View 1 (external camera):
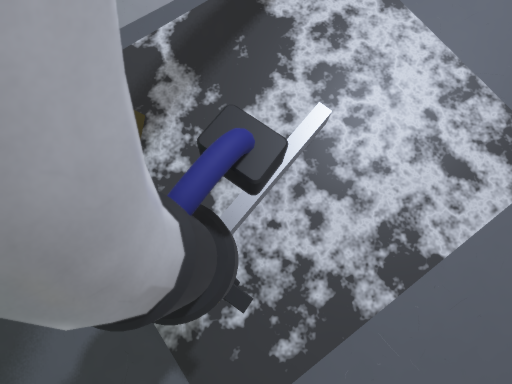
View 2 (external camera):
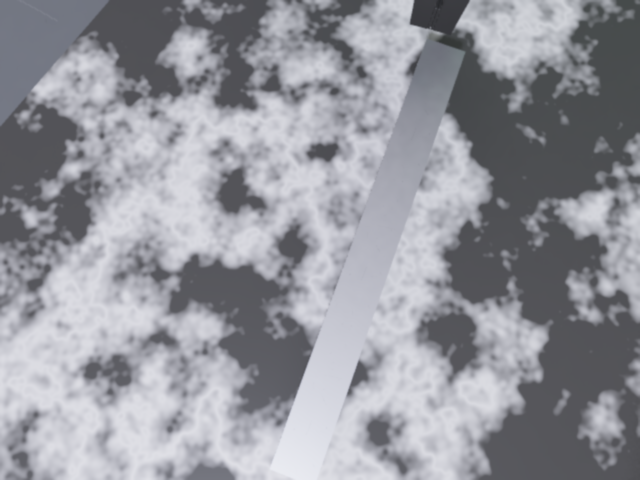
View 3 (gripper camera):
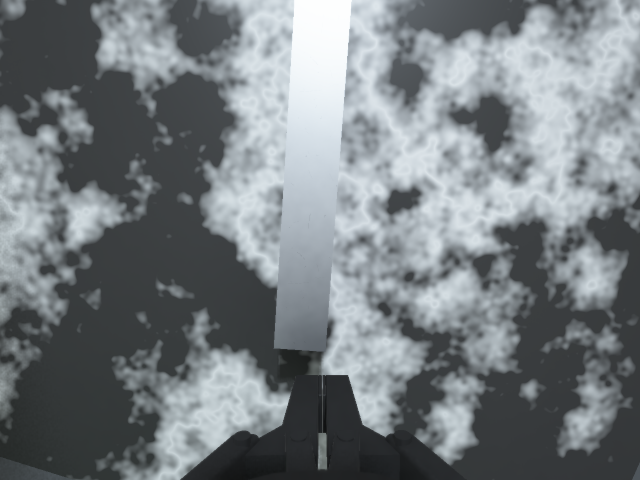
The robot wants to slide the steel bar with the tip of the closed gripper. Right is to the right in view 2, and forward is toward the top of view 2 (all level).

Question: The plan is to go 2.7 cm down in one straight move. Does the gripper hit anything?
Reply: Yes
